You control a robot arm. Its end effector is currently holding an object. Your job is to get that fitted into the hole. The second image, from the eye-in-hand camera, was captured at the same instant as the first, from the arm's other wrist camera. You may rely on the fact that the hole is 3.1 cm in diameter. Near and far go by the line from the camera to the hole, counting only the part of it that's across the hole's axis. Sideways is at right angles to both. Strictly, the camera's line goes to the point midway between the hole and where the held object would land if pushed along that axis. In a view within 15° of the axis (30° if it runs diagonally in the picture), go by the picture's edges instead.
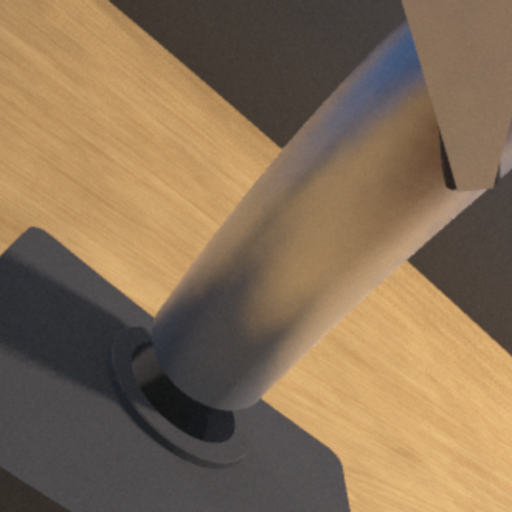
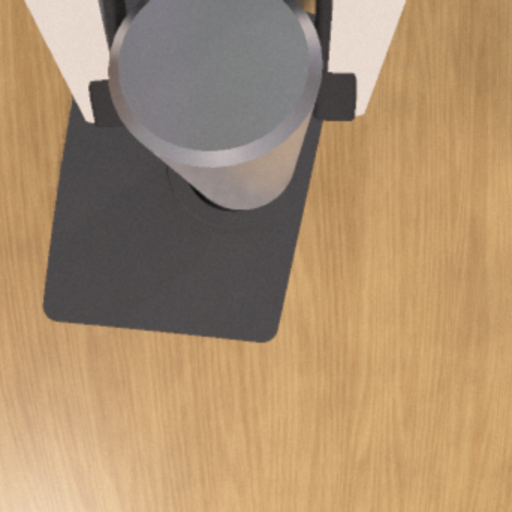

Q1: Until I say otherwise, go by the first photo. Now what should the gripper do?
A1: Swing the object's rear end 20° away from the camera, pivoting on its tip. Move the object 1.3 mm down in the image and 1.0 mm away from the camera. Then slide it straight in.
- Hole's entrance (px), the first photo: [184, 390]
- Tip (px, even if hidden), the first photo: [208, 355]
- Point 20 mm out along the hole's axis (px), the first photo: [238, 331]
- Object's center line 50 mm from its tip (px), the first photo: [342, 206]
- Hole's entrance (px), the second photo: [234, 162]
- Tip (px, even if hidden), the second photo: [242, 158]
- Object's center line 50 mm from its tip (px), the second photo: [232, 126]
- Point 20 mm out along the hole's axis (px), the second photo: [251, 165]
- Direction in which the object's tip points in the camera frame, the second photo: [0.00, -0.24, 0.97]
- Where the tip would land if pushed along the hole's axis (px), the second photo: [233, 157]
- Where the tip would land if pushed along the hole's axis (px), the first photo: [179, 388]
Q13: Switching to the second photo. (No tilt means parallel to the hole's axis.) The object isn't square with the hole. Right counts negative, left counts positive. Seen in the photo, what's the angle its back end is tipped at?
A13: 17°
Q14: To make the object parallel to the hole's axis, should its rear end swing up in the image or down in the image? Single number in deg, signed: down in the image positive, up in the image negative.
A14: 10
